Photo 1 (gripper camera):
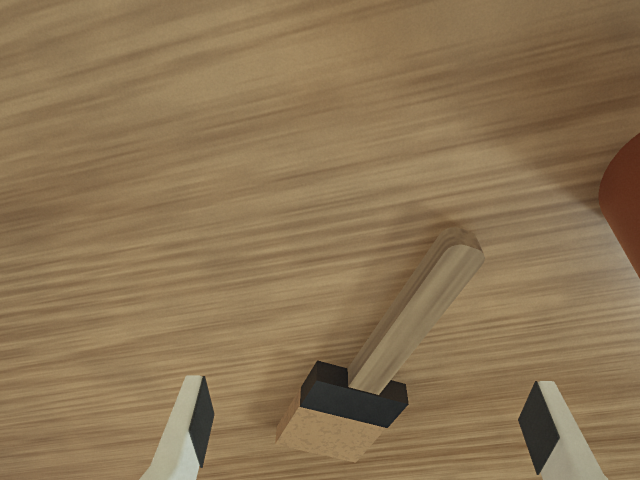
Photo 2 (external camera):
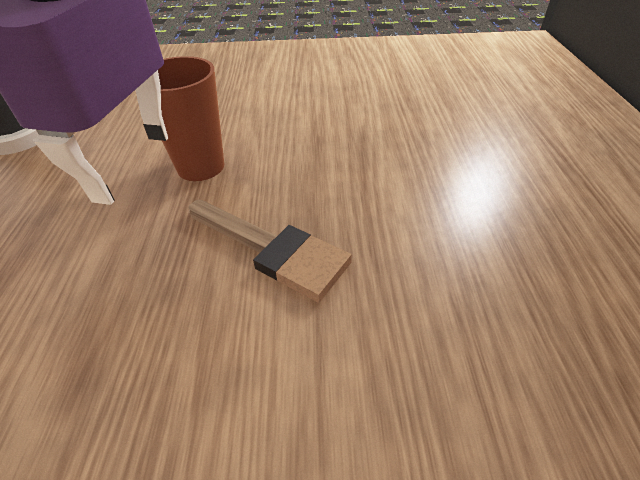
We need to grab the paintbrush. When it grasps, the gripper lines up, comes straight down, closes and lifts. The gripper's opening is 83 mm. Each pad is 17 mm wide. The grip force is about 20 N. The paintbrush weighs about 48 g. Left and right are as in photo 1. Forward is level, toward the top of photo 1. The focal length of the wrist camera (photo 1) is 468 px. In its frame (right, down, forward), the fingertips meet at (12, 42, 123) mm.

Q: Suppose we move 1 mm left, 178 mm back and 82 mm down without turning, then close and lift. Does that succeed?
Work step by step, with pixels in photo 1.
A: Open fingertips: (276, 448) and (407, 450)
Their height above the table: 7 mm
Way in: clear.
The fingers overlap it by 5 mm from their tips.
They meet a corner or a slope.
That's too steep for friction to hold.
Answer: No

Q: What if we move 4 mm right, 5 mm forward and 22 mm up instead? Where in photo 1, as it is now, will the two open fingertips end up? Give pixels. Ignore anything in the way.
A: (202, 469) and (582, 476)

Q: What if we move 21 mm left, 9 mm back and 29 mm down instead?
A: (168, 331) and (423, 335)

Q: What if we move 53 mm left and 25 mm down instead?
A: (55, 322) and (323, 326)

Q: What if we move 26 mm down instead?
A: (227, 322) and (498, 325)

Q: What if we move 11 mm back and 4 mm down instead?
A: (218, 404) and (510, 409)
